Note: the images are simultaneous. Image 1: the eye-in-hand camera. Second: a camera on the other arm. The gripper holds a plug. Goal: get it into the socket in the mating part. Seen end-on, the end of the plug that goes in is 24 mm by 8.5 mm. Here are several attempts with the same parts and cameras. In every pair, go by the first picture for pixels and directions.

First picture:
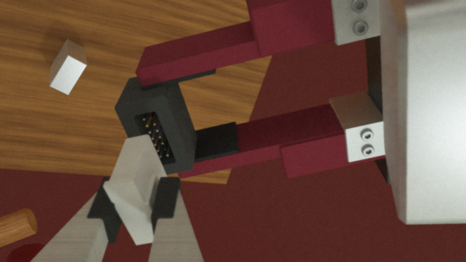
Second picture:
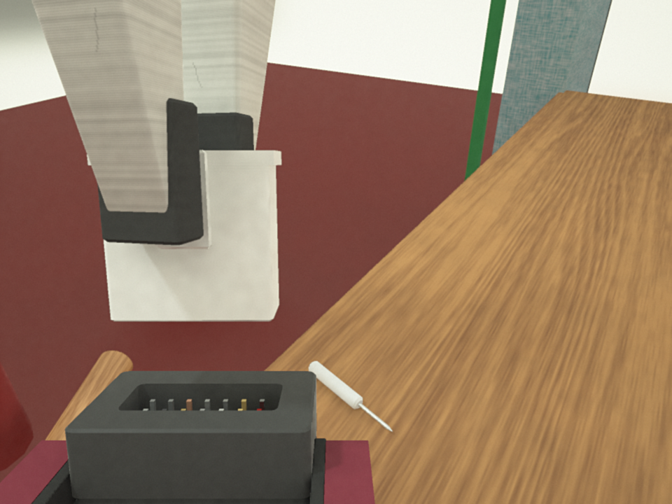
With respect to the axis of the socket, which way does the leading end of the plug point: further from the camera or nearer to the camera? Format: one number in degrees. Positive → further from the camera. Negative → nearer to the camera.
0.0
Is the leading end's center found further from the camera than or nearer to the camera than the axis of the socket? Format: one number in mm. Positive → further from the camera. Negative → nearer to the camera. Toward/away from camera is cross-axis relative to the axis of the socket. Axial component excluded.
0
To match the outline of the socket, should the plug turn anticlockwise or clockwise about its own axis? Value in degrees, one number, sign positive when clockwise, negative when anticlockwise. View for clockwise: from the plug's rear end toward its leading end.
0.0
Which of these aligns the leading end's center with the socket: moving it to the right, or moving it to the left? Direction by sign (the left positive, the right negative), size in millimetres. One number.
0
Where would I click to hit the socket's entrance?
(155, 140)
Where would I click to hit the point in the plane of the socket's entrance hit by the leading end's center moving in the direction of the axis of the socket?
(155, 140)

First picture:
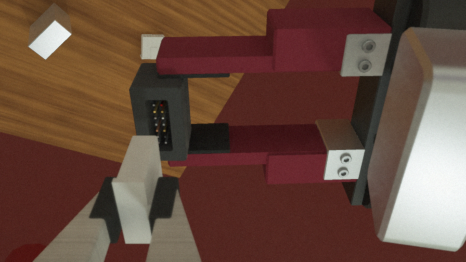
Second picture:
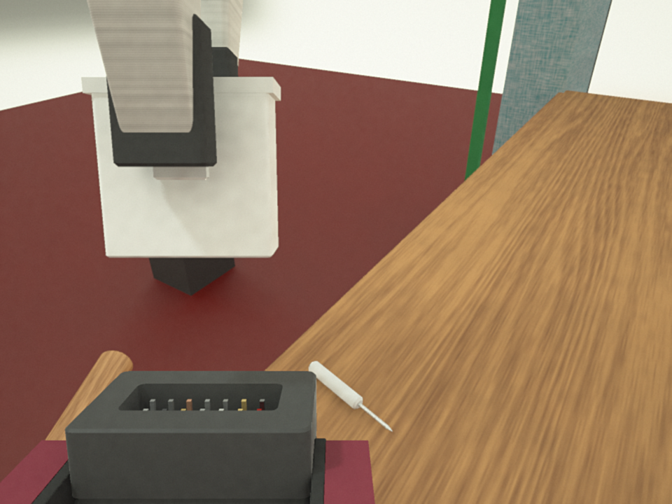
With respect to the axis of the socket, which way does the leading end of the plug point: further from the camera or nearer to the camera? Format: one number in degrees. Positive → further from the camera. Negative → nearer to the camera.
0.0
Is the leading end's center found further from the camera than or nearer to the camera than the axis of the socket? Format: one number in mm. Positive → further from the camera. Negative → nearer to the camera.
0
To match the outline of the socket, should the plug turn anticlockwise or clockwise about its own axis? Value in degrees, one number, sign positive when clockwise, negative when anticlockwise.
0.0
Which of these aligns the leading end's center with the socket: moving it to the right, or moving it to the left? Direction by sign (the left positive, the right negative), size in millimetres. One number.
0
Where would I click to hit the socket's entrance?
(159, 126)
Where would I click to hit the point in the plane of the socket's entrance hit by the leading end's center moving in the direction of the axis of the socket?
(159, 126)
